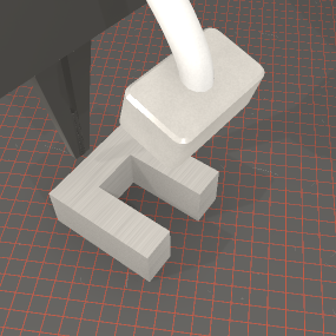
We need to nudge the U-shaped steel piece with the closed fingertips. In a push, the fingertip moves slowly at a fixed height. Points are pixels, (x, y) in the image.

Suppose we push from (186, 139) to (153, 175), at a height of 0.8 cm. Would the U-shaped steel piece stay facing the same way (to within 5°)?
Yes.
